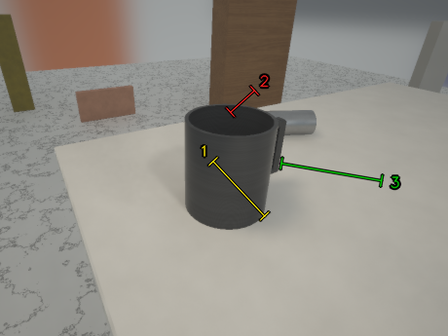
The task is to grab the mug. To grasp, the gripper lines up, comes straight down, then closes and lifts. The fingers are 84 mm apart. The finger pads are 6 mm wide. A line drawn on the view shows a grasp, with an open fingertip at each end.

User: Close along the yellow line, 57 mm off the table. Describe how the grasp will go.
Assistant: It's held firmly, and lifts cleanly.
